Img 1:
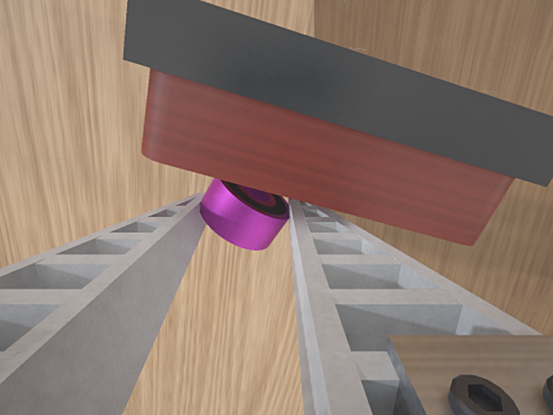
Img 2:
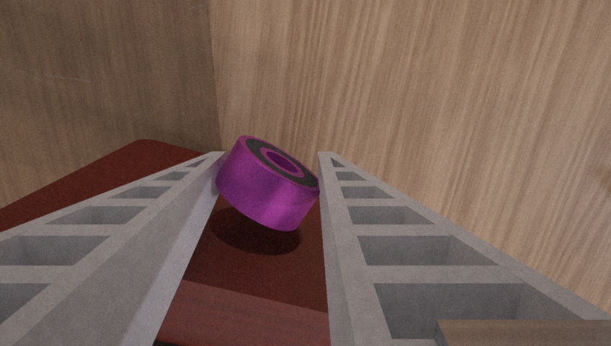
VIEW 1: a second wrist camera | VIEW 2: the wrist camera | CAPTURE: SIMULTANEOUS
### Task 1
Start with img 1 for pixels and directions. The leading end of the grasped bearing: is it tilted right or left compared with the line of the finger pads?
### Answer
right
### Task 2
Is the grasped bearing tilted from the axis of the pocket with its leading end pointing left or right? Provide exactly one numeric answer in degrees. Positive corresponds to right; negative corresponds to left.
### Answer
17
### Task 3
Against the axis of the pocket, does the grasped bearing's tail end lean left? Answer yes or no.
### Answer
yes
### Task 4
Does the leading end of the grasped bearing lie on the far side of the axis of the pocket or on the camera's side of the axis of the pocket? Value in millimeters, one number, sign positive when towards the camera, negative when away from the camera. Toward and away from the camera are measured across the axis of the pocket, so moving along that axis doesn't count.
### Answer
3.4
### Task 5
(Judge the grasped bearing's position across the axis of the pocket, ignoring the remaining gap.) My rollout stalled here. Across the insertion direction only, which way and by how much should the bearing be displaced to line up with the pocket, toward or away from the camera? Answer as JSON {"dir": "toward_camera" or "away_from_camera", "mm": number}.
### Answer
{"dir": "away_from_camera", "mm": 3.4}
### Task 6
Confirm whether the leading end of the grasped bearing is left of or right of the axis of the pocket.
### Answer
right
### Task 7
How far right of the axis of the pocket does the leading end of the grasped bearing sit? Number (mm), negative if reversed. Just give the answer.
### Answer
1.7
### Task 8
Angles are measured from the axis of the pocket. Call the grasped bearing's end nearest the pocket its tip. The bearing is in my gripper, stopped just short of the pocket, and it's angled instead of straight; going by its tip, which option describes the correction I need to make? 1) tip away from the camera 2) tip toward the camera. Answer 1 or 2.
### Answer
1
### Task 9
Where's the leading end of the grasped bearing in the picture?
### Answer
(256, 191)
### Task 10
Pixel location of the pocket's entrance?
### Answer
(260, 157)
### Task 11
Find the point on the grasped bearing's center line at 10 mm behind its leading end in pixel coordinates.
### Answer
(242, 213)
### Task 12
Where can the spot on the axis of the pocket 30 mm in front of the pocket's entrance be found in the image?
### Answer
(240, 231)
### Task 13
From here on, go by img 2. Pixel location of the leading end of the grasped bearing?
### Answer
(258, 199)
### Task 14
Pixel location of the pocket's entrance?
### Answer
(256, 226)
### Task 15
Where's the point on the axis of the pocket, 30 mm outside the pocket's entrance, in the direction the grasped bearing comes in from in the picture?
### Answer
(279, 142)
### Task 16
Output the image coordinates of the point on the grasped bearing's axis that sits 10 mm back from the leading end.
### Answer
(274, 173)
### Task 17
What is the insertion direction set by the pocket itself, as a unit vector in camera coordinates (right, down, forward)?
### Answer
[-0.27, 0.91, 0.30]
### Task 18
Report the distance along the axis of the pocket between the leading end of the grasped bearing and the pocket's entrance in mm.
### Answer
11.2 mm
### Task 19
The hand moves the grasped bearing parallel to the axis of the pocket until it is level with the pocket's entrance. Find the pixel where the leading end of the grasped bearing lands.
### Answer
(250, 230)
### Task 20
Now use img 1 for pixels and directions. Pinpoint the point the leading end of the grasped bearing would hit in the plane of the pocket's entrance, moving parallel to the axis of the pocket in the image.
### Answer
(264, 161)
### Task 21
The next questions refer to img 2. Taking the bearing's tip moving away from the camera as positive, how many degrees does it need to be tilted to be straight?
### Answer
2°
